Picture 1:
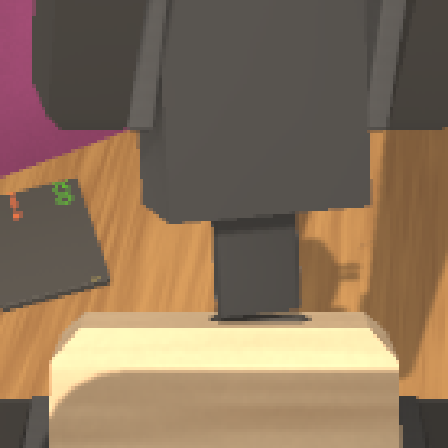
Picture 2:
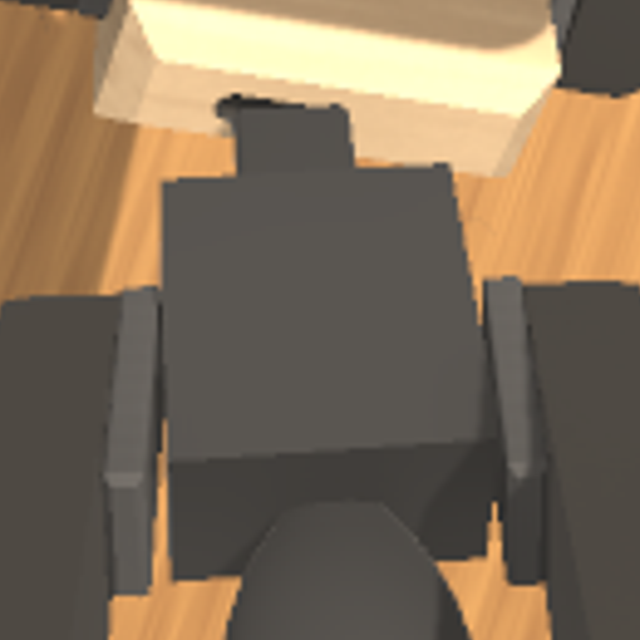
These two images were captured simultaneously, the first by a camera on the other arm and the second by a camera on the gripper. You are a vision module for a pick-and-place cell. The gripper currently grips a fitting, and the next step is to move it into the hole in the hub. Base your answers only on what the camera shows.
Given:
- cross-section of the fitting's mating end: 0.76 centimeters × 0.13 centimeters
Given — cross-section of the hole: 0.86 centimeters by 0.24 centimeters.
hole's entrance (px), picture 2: [281, 115]
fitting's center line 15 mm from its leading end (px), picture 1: [250, 135]
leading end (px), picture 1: [258, 312]
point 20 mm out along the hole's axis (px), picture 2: [295, 389]
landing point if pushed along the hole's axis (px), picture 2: [289, 102]
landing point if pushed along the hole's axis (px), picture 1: [258, 322]
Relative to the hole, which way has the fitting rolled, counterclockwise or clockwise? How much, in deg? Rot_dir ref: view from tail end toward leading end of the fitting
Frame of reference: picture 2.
14.3° counterclockwise
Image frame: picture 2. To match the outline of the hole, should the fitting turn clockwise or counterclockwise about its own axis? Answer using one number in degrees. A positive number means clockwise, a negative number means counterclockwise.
14.3
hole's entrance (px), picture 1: [260, 318]
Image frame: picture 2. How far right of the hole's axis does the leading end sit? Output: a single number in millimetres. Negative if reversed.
0.5
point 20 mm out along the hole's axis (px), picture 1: [260, 85]
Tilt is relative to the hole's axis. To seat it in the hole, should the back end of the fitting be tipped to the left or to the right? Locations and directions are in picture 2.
left
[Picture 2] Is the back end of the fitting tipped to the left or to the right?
right
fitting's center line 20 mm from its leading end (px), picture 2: [319, 391]
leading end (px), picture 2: [290, 113]
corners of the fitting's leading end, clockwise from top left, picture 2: [232, 109], [348, 103], [347, 117], [232, 123]
